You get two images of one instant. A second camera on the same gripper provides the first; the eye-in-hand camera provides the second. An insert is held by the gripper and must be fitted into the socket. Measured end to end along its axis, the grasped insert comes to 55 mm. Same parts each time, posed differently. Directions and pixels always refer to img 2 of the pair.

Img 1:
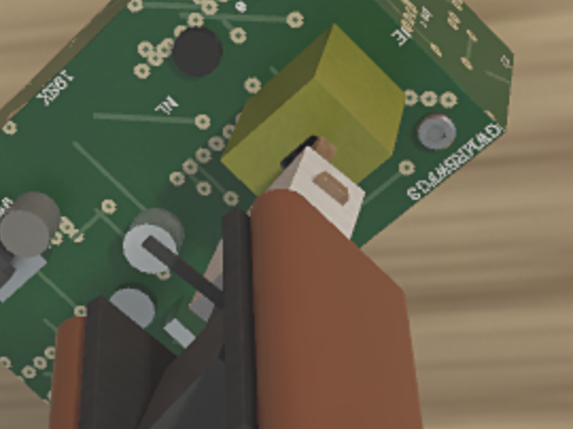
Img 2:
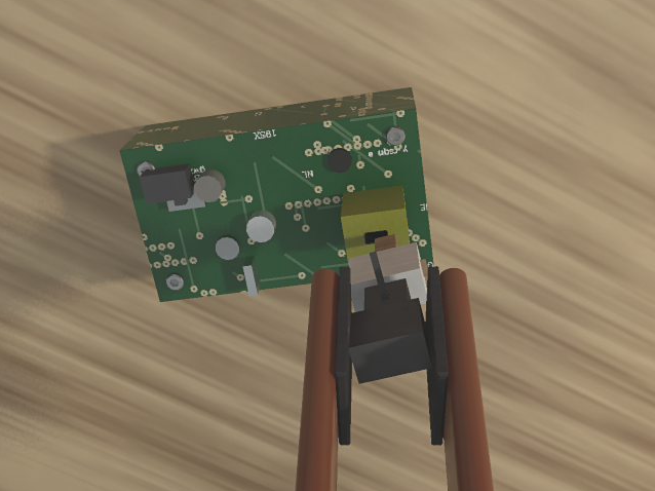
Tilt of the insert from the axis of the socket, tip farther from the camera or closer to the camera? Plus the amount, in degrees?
Farther, 2°

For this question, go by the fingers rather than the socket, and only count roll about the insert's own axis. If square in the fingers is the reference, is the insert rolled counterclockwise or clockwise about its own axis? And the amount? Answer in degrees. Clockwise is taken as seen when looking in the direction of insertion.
Counterclockwise, 14°

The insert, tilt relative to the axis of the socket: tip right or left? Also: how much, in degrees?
0°

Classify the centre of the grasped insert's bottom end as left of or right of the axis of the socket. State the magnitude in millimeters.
Right, 2 mm

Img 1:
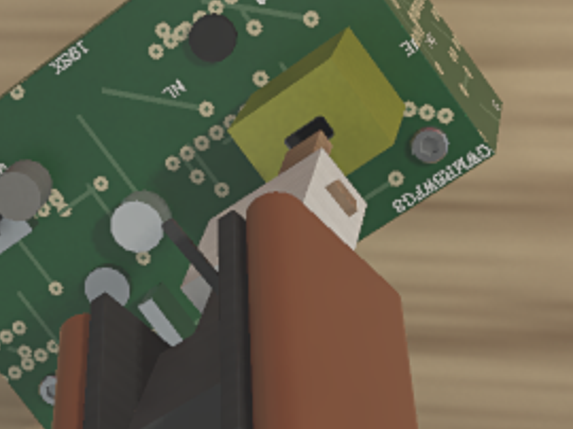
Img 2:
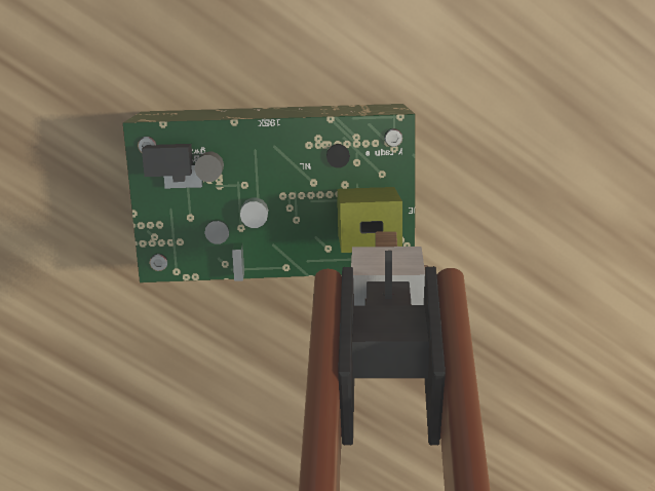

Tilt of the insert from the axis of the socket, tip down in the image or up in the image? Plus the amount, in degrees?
Up, 6°

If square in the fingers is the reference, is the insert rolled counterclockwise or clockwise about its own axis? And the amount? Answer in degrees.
0°

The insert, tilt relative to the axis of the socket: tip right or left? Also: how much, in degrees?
Right, 5°

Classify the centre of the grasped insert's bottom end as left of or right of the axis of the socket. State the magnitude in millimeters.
Right, 2 mm

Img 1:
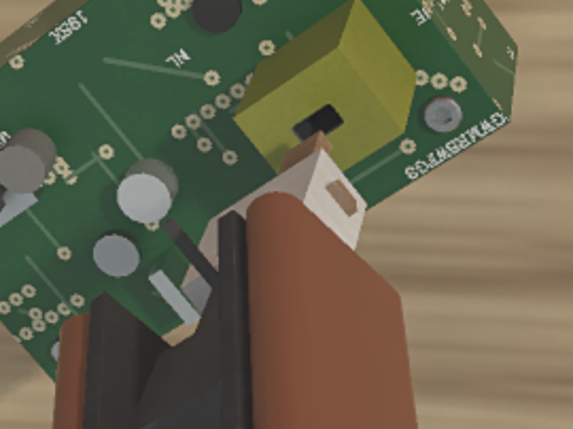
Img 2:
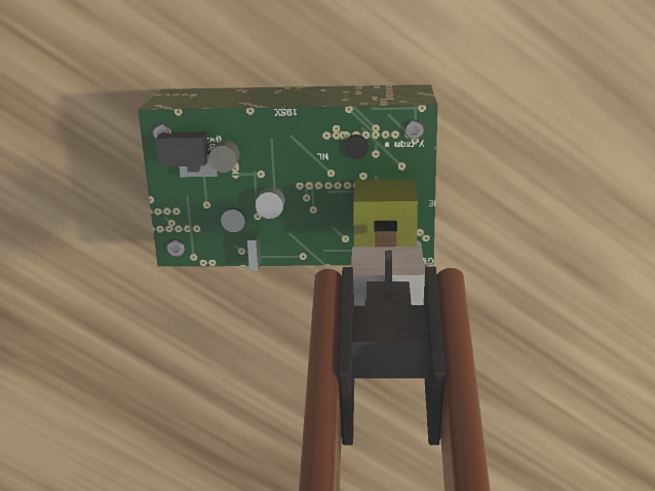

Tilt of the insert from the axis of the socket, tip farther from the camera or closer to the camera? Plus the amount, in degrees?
0°

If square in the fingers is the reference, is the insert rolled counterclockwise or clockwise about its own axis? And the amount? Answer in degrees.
0°

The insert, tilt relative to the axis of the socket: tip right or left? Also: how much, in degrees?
0°

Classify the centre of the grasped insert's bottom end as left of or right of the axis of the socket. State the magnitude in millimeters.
0 mm

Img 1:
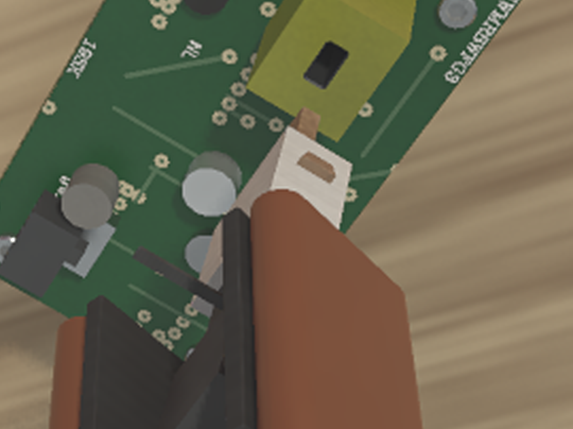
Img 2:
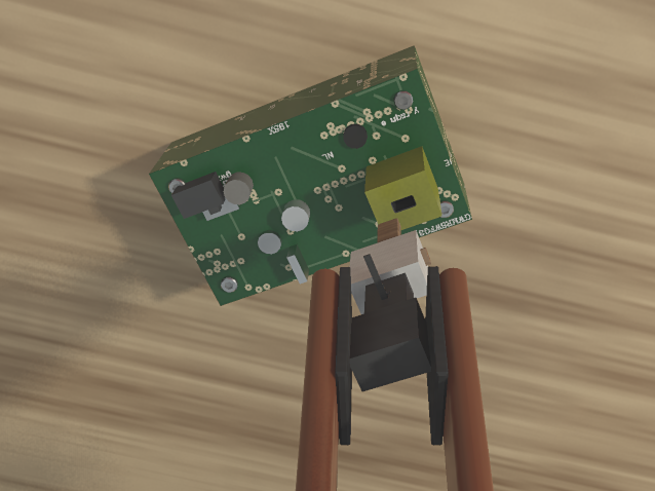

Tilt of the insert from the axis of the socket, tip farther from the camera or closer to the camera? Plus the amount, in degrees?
0°

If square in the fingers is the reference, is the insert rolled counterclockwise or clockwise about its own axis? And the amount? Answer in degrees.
Counterclockwise, 20°

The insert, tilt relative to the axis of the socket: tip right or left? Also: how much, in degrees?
0°

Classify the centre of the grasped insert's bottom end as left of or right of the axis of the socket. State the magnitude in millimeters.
Left, 3 mm

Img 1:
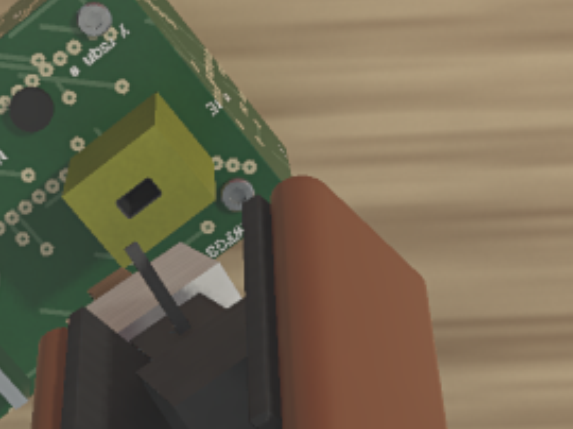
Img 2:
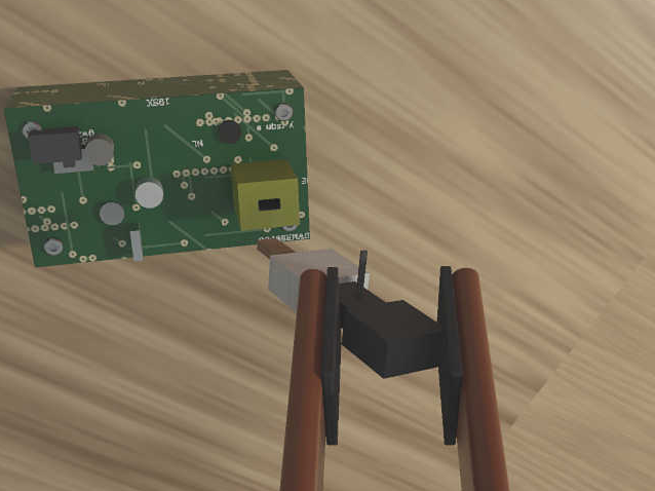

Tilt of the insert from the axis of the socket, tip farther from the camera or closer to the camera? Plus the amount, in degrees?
Closer, 6°

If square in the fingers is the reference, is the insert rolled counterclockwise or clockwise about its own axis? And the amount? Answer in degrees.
Clockwise, 8°

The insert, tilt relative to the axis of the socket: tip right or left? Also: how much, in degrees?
Left, 17°

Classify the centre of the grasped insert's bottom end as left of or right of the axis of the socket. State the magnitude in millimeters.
Left, 4 mm

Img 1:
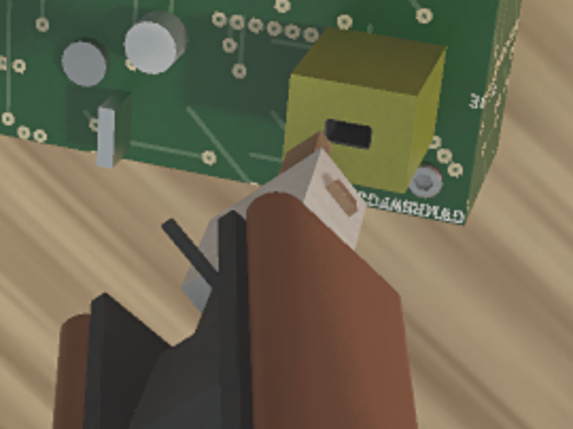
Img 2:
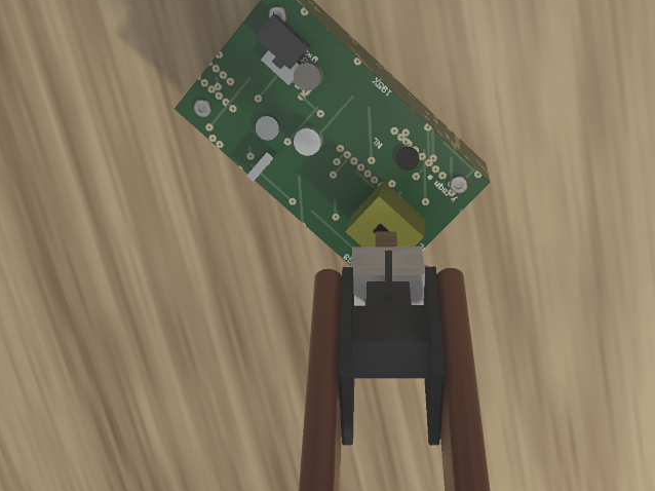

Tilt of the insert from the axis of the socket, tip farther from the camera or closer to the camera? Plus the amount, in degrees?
Closer, 4°

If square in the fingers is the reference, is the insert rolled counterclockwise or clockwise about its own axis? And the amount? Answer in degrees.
0°

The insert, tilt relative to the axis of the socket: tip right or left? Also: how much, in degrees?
Left, 6°

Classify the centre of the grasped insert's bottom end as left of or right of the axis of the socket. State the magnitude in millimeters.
0 mm
